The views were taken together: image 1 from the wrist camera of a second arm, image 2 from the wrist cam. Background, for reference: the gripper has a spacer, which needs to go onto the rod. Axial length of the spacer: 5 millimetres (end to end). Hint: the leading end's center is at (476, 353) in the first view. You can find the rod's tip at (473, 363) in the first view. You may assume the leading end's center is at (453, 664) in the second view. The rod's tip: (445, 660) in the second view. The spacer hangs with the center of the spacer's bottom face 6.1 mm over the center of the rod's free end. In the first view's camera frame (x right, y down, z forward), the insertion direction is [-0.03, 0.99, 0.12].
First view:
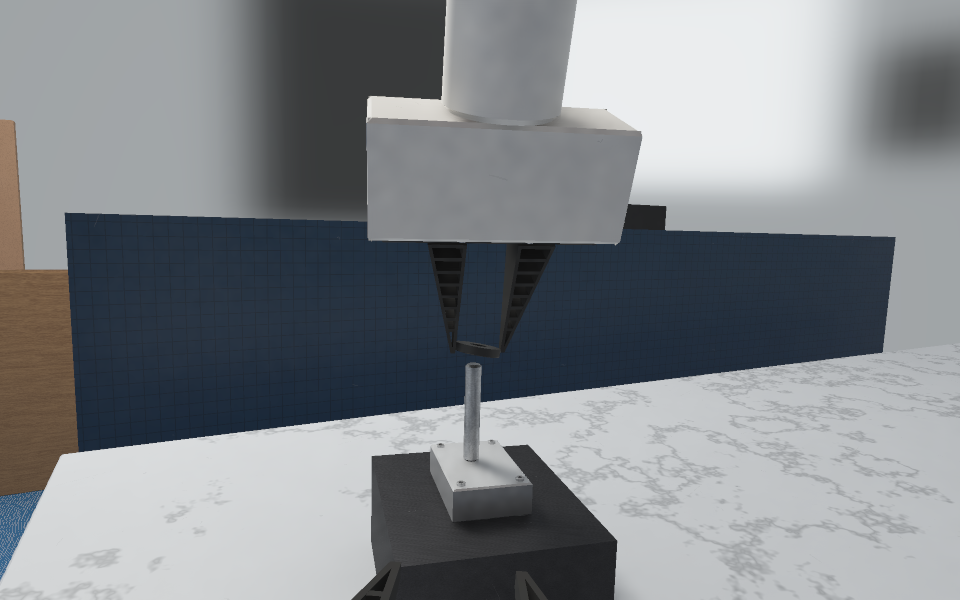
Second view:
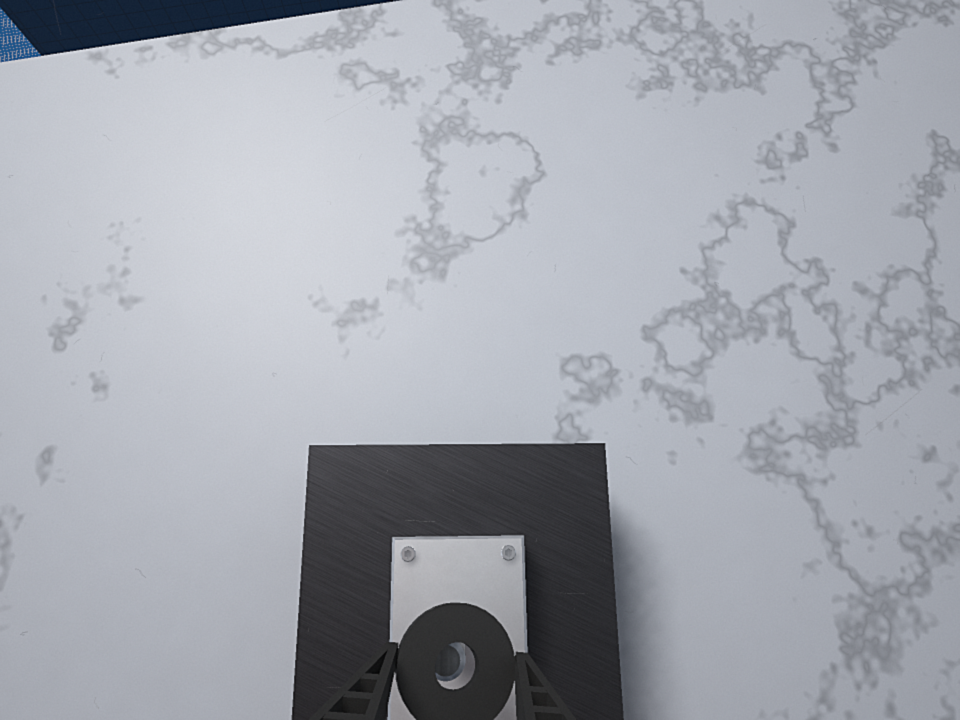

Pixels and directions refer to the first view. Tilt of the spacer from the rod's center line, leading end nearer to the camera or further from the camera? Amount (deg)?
Nearer, 6.3 degrees

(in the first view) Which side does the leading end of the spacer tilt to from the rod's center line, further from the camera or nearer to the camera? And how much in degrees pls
Nearer, 6.3 degrees

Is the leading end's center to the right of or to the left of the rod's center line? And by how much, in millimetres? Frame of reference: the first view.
Right, 2 mm

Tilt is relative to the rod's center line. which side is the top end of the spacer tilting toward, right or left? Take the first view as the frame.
right

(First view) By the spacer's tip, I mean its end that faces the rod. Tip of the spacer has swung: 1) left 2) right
1

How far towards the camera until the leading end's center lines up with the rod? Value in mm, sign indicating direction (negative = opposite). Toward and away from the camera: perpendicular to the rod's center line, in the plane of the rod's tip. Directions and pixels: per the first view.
1
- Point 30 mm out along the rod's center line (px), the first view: (474, 312)
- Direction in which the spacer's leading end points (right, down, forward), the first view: [-0.18, 0.98, 0.01]
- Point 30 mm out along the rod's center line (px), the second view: (442, 687)
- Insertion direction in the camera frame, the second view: [-0.03, 0.28, 0.96]
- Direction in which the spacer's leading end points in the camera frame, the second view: [-0.21, 0.34, 0.92]
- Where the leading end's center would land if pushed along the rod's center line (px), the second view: (453, 660)
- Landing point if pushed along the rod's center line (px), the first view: (476, 363)

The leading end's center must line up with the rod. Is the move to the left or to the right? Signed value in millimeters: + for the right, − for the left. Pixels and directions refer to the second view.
-2

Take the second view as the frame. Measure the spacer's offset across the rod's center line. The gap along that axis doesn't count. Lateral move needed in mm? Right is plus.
-2 mm
